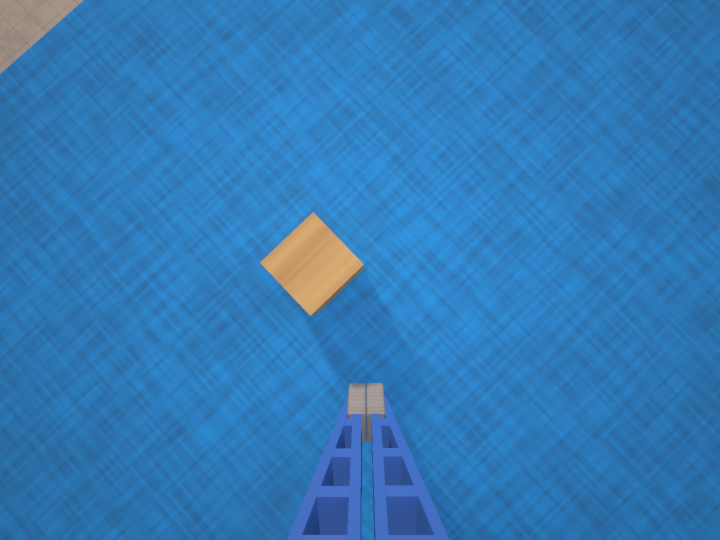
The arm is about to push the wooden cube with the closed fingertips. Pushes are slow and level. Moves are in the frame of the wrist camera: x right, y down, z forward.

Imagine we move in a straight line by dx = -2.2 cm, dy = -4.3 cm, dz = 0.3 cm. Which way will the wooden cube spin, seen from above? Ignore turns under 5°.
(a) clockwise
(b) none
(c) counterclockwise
a

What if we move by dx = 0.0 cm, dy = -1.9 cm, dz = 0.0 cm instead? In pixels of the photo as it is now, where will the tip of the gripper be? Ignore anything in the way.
(366, 351)

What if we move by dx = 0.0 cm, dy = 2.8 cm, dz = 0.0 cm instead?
(366, 464)
